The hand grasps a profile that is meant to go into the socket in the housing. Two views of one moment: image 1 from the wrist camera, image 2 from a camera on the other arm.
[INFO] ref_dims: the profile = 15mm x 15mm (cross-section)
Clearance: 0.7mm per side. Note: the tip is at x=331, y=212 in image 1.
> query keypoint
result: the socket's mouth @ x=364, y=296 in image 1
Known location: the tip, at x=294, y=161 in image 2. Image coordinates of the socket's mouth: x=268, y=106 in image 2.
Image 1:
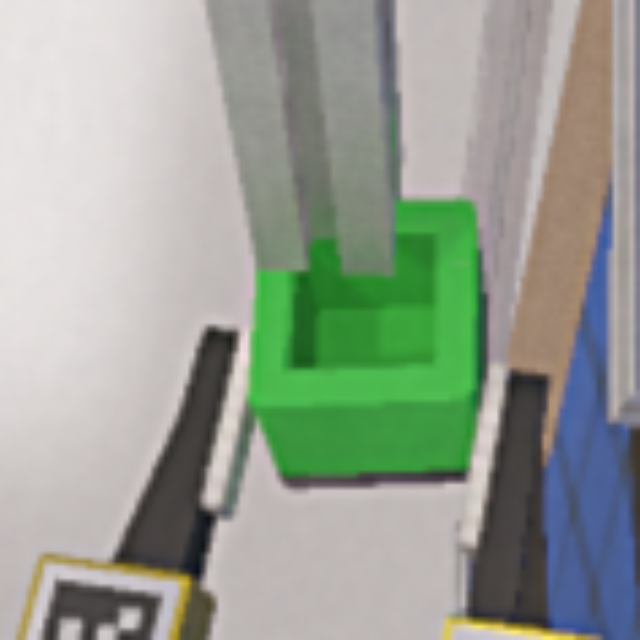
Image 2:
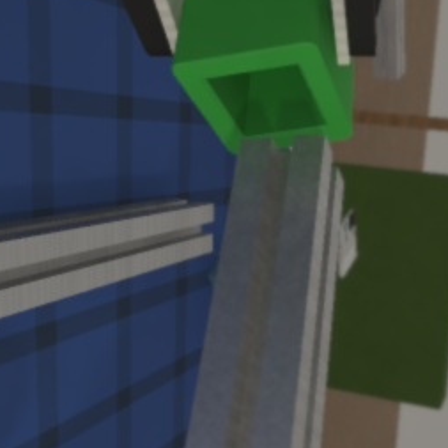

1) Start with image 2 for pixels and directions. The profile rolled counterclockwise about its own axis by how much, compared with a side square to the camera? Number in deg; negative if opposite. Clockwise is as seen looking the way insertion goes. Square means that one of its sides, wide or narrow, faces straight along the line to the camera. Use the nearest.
20.4

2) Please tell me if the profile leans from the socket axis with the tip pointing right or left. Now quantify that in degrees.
right, 3.5°

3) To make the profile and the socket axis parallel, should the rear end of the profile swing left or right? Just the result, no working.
right

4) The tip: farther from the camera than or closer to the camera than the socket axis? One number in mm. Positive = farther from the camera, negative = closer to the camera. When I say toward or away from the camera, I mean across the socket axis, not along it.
5

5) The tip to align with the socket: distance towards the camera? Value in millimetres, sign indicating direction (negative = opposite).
5

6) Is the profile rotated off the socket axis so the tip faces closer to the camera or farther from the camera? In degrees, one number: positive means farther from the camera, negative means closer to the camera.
-1.3

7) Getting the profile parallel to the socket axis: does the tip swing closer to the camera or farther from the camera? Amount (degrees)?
farther, 1.3°
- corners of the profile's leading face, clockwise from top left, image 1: x=272, y=152, x=403, y=157, x=392, y=275, x=256, y=270
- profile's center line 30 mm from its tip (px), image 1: x=314, y=69
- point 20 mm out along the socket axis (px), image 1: x=343, y=212
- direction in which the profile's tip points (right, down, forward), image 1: [-0.06, 0.59, 0.80]
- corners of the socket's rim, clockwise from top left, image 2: x=205, y=81, x=297, y=67, x=325, y=127, x=244, y=139
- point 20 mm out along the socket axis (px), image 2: x=260, y=200
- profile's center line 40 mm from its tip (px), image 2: x=266, y=376
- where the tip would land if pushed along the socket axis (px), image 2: x=296, y=126
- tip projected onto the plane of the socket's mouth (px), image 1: x=340, y=245
